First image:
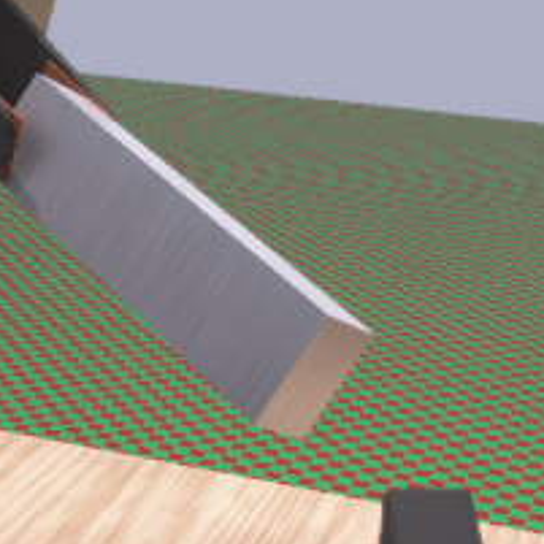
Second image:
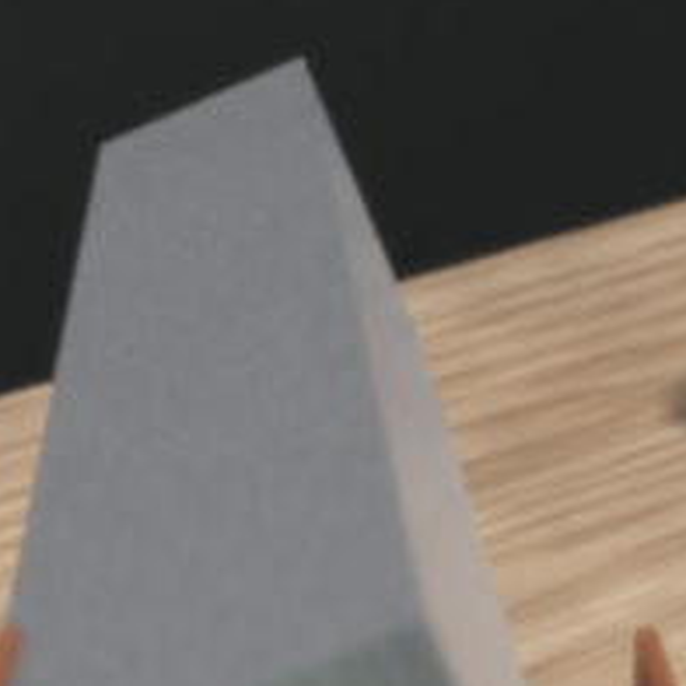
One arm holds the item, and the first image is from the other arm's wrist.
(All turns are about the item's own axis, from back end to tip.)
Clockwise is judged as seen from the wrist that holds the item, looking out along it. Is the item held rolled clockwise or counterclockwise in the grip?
Counterclockwise
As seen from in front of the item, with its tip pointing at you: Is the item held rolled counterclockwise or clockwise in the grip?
Clockwise
